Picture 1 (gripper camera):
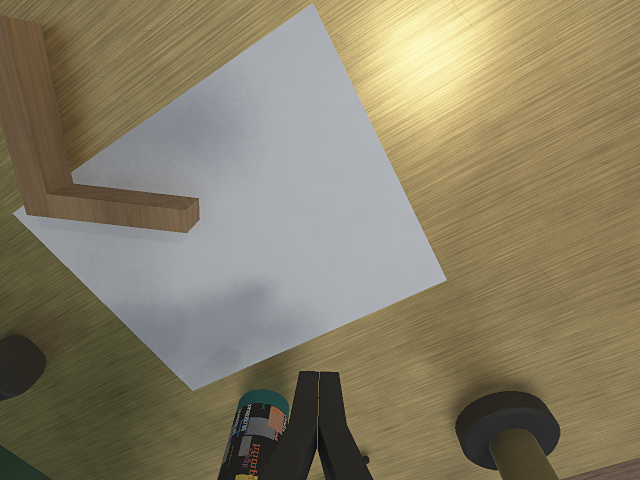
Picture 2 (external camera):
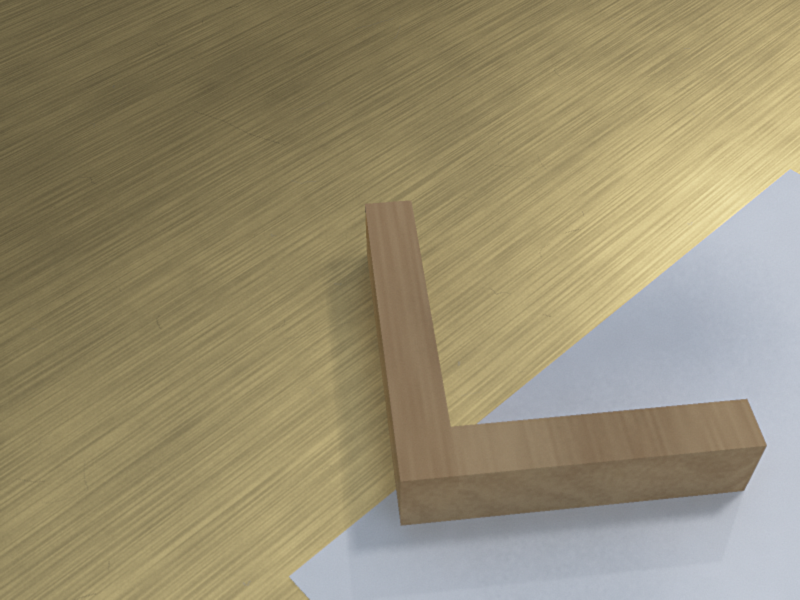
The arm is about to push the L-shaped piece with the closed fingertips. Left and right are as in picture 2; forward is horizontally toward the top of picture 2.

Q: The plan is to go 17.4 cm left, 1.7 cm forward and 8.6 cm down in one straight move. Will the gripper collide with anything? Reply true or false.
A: false
